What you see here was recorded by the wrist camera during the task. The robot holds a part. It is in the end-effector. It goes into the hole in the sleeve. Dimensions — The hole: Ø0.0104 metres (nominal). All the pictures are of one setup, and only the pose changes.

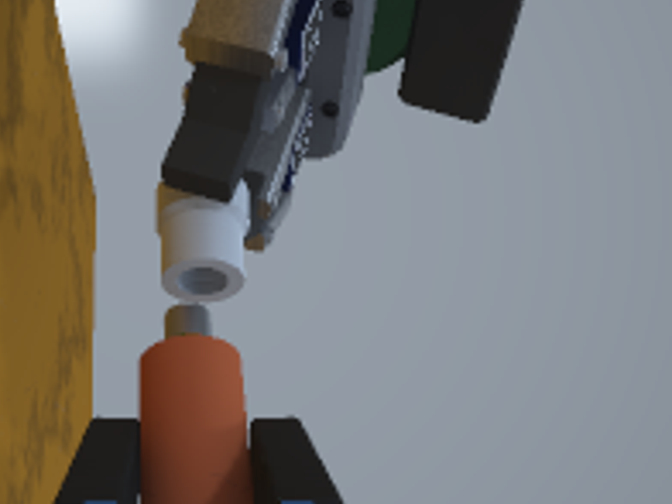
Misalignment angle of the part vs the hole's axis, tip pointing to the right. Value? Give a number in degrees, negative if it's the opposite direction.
-3
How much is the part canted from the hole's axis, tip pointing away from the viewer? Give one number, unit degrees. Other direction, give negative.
6
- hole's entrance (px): (202, 281)
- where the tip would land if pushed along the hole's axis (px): (187, 276)
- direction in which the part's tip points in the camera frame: [-0.04, -0.73, 0.68]

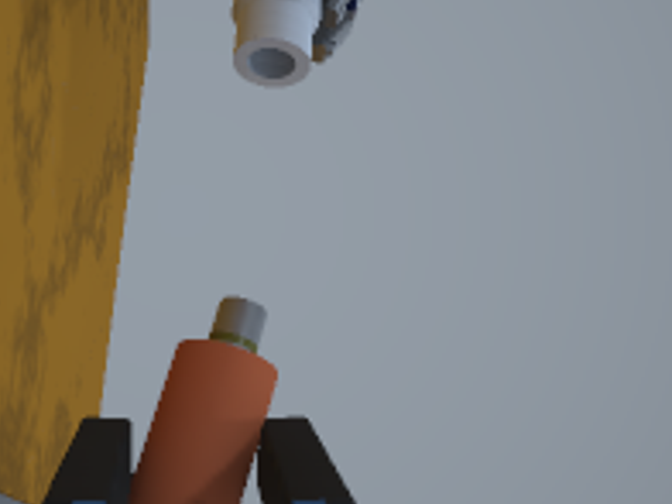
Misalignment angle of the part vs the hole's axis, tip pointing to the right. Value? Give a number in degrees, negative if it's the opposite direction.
10
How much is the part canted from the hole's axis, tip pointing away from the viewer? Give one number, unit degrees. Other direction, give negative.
-1
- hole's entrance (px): (271, 63)
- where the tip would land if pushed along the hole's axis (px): (267, 71)
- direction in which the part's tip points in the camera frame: [0.30, -0.84, 0.44]

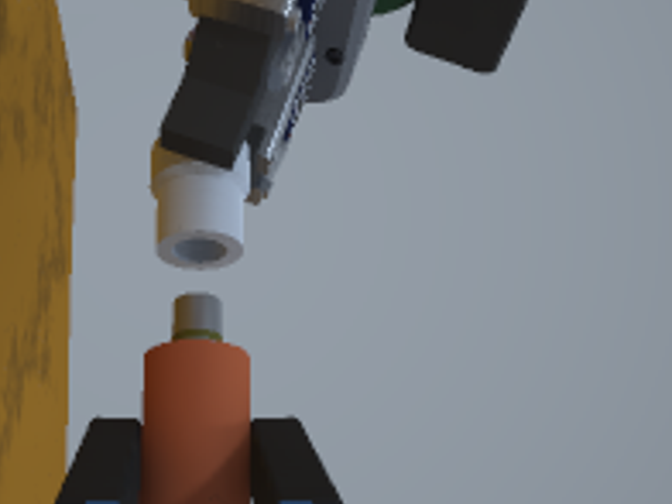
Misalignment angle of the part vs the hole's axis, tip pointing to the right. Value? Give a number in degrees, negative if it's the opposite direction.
0
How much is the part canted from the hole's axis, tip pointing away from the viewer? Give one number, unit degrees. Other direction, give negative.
0
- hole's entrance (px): (199, 251)
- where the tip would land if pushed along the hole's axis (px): (198, 252)
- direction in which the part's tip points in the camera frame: [0.02, -0.87, 0.49]

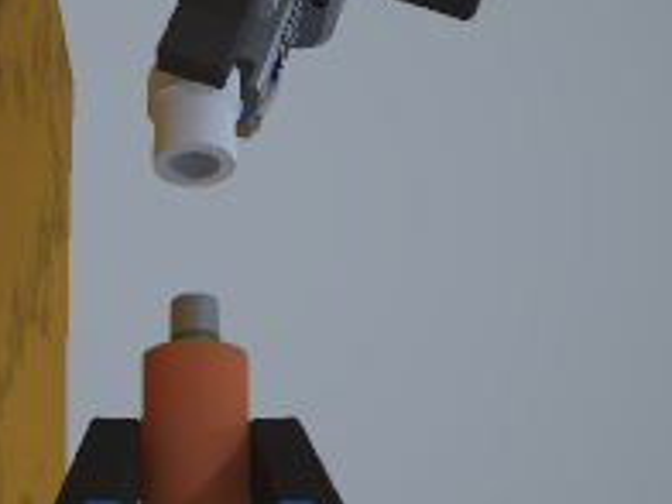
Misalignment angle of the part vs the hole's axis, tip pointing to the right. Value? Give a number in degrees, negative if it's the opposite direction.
0
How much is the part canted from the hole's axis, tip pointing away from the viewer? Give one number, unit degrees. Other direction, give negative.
0
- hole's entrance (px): (194, 165)
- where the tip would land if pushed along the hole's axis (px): (194, 165)
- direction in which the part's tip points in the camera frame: [0.00, -0.87, 0.49]

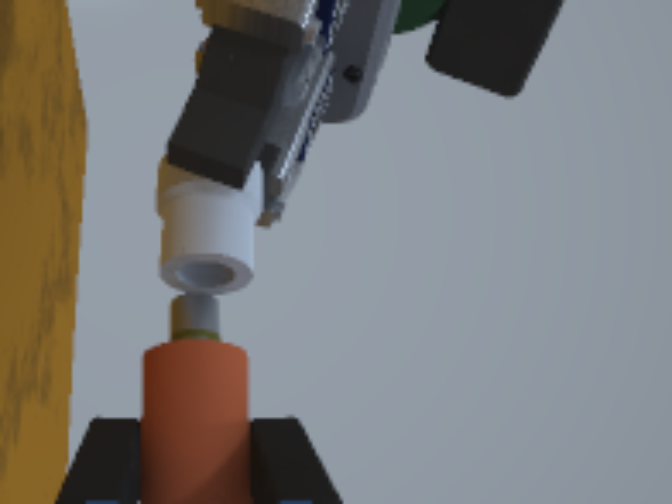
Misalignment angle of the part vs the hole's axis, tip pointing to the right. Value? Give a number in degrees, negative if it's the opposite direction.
-2
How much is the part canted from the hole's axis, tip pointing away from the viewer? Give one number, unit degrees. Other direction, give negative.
-2
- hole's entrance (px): (206, 275)
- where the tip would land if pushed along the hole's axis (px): (195, 291)
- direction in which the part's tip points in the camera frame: [0.00, -0.87, 0.49]

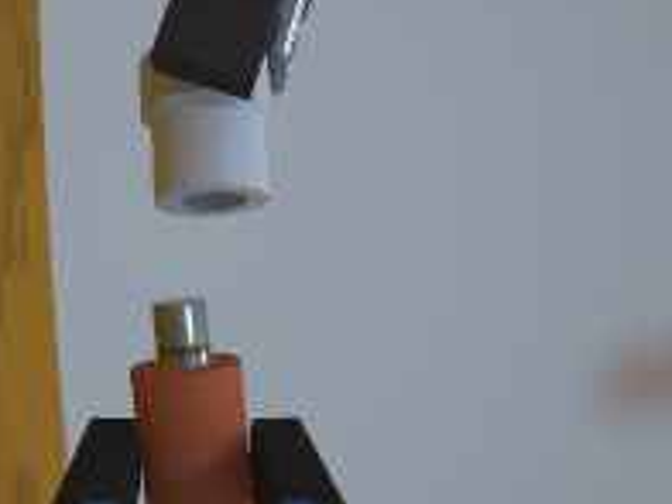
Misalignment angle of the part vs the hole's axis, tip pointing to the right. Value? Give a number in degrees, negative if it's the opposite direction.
-3
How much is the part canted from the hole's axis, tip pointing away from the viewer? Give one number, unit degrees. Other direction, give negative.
-15
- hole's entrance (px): (211, 202)
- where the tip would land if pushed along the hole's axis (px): (175, 236)
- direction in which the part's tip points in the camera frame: [-0.10, -0.99, 0.00]

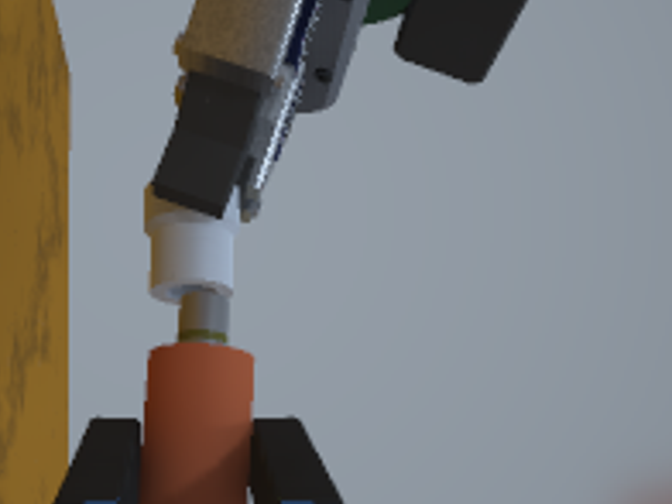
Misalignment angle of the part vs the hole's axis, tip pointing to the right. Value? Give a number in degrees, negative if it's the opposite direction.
4
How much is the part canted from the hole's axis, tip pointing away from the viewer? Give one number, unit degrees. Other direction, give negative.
1
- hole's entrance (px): (191, 293)
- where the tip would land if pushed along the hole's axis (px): (204, 269)
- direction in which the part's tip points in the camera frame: [0.07, -0.91, 0.41]

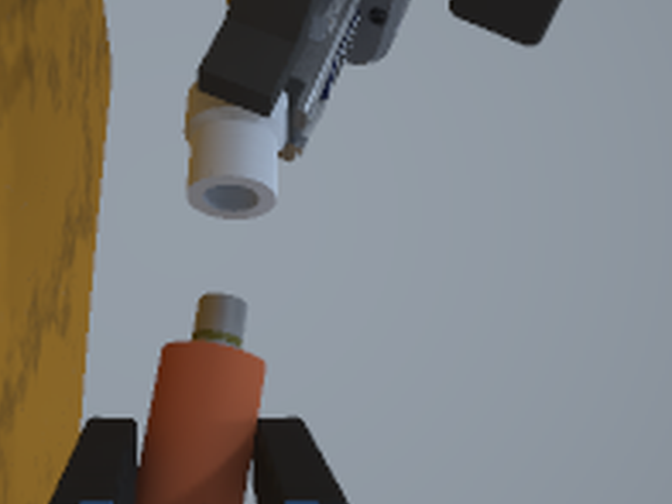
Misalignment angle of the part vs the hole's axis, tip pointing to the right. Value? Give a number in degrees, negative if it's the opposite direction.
6
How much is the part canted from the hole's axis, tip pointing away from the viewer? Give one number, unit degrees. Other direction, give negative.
-2
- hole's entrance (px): (231, 198)
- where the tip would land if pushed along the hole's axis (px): (229, 215)
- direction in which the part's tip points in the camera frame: [0.18, -0.89, 0.43]
